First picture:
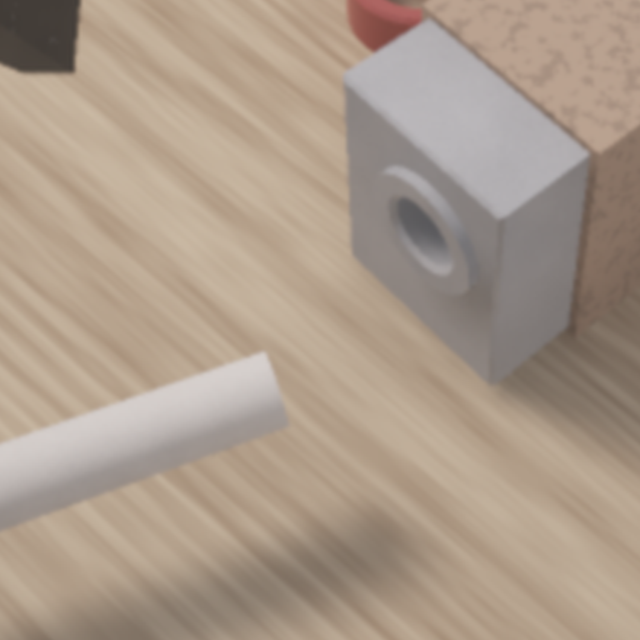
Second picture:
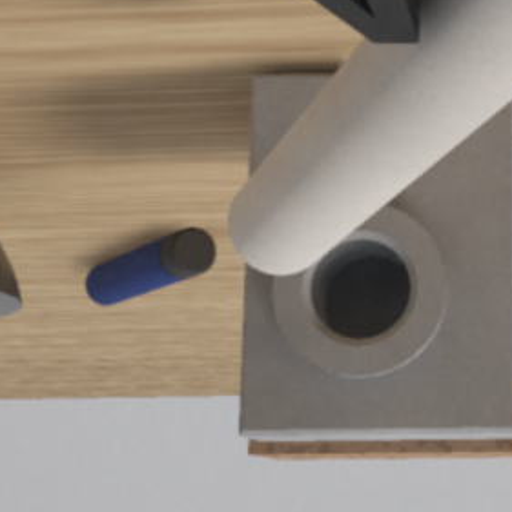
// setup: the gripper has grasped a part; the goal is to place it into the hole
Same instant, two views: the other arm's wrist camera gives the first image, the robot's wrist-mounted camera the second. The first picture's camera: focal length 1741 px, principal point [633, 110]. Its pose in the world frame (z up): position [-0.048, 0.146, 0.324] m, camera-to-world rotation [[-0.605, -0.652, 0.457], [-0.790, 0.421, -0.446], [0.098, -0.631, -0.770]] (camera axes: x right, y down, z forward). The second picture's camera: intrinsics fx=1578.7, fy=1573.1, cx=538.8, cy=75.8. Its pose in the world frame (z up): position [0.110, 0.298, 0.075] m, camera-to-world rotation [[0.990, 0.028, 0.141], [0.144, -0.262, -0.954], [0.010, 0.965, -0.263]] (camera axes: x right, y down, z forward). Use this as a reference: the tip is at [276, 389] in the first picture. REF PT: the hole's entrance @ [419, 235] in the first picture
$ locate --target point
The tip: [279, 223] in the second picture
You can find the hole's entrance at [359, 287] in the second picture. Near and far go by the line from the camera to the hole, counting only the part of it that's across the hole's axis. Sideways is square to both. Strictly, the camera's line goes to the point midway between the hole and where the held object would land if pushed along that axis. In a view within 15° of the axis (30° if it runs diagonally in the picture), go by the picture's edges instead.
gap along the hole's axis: 41.0 mm
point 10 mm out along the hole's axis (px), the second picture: [352, 279]
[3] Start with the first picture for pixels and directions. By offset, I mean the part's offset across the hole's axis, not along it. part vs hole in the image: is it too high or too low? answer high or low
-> low
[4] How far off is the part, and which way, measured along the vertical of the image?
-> 7.6 mm toward the bottom
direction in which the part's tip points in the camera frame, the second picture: [-0.36, 0.30, 0.89]
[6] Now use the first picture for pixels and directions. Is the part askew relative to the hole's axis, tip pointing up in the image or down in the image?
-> down
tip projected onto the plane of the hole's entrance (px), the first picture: [442, 266]
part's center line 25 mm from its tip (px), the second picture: [321, 181]
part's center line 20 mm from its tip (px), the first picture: [170, 427]
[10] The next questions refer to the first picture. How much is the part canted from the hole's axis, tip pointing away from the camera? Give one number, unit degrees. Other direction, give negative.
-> -12
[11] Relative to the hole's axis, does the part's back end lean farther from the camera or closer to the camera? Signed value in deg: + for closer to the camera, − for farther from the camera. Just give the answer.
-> -12
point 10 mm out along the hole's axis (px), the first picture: [380, 263]
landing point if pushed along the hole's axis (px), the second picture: [319, 266]
